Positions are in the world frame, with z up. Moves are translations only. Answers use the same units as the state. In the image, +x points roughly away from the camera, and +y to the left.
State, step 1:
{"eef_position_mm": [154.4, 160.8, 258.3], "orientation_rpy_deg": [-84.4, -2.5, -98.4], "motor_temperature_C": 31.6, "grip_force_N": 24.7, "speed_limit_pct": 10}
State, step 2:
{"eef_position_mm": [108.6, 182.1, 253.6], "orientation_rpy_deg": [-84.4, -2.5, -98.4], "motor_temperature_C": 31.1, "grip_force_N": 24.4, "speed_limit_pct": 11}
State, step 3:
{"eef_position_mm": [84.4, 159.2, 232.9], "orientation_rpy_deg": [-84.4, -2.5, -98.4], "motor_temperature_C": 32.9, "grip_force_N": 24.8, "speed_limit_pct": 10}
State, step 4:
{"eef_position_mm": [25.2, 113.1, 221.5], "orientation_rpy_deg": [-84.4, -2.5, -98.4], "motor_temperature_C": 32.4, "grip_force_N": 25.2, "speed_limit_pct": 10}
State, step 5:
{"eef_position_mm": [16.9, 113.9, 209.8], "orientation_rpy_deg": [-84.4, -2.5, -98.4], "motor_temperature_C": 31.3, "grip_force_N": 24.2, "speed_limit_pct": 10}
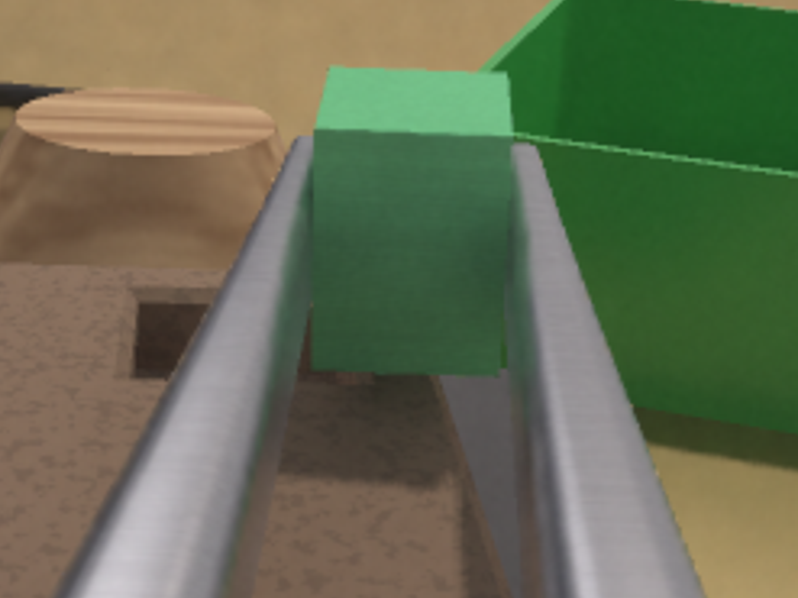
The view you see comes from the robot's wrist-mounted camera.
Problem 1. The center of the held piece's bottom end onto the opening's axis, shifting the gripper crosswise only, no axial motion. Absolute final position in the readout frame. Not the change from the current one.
[25.8, 128.8, 209.8]
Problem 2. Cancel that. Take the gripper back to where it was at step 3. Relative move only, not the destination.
[67.5, 45.3, 23.1]
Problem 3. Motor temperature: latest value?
31.3 C
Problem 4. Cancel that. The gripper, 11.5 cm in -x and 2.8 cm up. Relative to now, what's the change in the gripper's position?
[-115.0, 0.0, 28.0]
